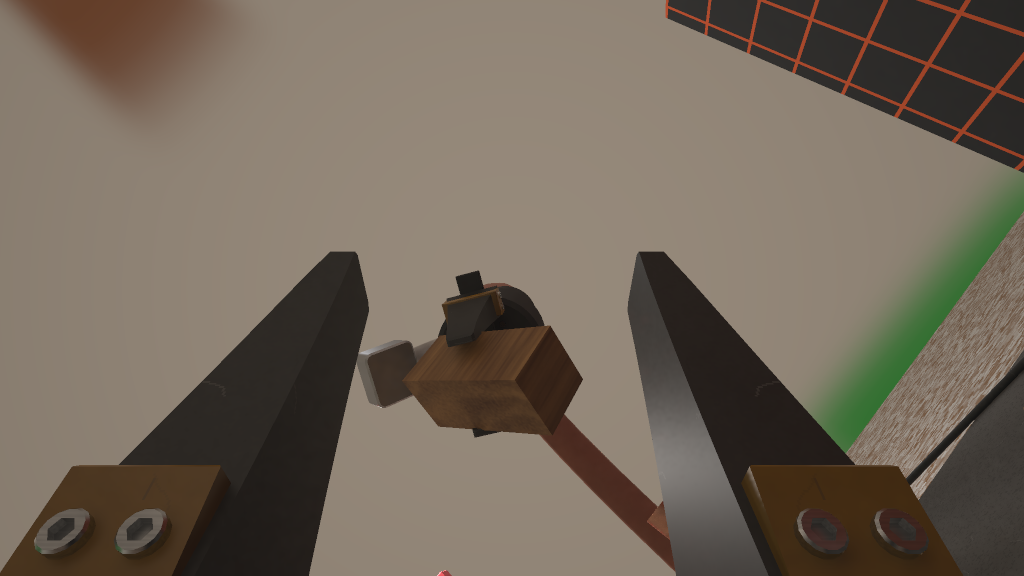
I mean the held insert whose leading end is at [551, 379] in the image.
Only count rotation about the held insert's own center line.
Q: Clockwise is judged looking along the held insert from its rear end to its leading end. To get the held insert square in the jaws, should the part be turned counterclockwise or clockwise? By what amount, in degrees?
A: counterclockwise, 23°
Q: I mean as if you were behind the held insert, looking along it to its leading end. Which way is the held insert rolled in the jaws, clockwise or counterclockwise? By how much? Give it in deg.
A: clockwise, 23°
